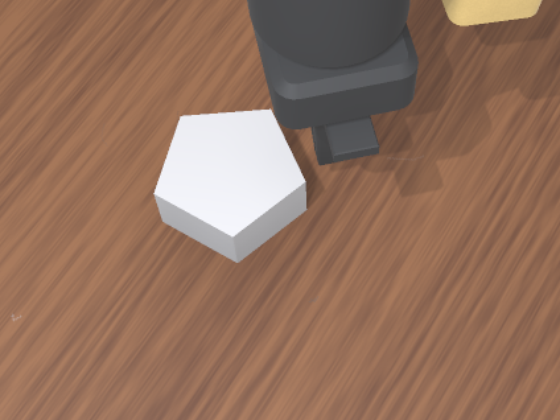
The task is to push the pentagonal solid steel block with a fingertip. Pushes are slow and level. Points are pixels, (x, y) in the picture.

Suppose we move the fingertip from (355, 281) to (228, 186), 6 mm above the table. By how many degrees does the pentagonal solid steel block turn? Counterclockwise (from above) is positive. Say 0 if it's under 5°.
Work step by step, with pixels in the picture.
In the picture, it goes mostly left.
The center of mass is at (231, 181). Projected to the push's height, it's at (232, 189).
The push's line passes through the center of mass.
Pushing left, through the center of mass, slides it with almost no turn.
Answer: 0
